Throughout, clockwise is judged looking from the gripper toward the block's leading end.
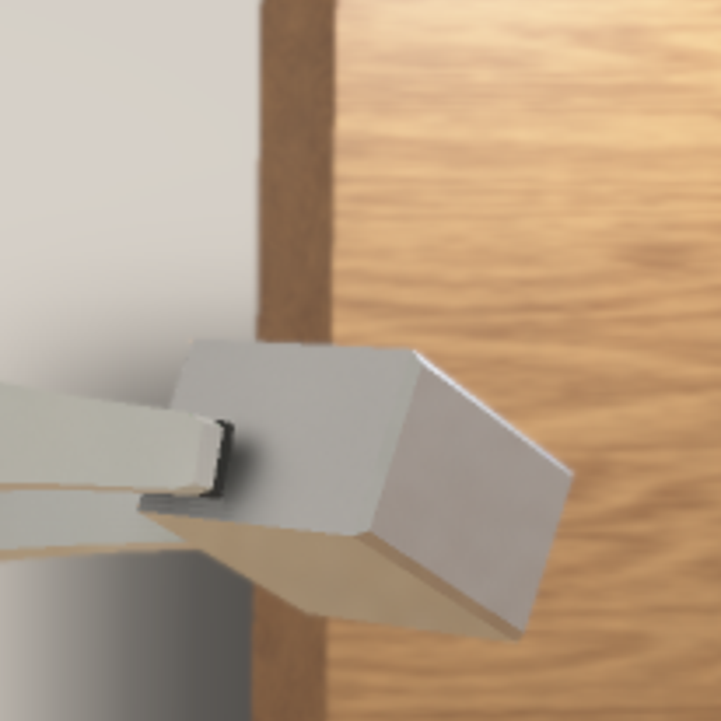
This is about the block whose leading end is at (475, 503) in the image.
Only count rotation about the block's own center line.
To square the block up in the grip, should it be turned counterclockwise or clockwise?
Clockwise
